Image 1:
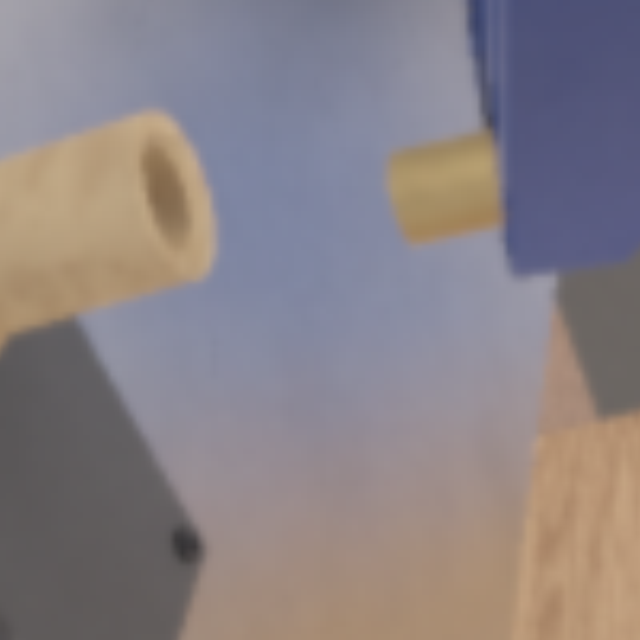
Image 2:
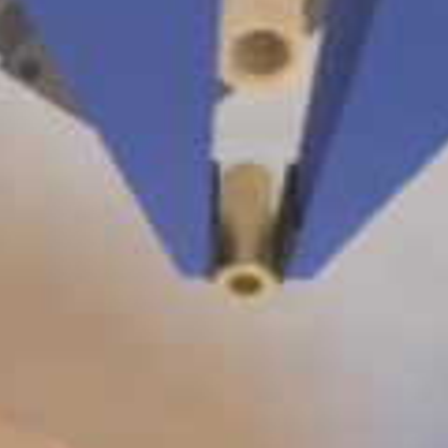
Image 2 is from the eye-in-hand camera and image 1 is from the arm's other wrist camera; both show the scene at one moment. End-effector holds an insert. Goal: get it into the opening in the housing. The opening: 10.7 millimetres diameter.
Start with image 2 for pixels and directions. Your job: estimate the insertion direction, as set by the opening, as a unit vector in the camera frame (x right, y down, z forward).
[0.00, -0.84, 0.54]

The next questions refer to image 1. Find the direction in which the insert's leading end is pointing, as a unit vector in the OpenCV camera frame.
[-0.95, 0.19, 0.23]

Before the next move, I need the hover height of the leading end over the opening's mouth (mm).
18

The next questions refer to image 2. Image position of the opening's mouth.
x=259, y=57

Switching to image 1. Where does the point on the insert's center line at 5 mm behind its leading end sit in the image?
x=452, y=187

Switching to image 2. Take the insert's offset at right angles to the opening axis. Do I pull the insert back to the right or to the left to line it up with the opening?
right

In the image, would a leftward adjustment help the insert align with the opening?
No

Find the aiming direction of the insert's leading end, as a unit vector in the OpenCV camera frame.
[0.04, -0.85, 0.53]

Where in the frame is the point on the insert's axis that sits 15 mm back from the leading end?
x=245, y=246

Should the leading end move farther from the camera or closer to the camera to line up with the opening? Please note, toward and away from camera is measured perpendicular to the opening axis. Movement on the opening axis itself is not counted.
closer

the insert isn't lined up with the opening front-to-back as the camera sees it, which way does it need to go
forward, toward the camera

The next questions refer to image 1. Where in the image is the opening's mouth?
x=175, y=195

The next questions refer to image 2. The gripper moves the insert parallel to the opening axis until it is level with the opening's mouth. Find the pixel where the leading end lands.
x=246, y=110

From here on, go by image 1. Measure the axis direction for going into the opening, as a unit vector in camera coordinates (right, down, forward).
[-0.95, 0.23, 0.24]

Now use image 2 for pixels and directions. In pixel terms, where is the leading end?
x=248, y=180

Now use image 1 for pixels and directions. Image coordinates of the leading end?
x=404, y=198

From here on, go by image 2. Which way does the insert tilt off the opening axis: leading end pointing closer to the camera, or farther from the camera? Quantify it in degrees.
0°

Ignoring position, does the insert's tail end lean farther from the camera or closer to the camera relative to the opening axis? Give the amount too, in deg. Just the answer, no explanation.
0°

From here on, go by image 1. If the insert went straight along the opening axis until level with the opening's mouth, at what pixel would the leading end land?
x=234, y=245

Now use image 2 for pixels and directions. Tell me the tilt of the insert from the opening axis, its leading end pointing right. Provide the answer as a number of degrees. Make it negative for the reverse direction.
2
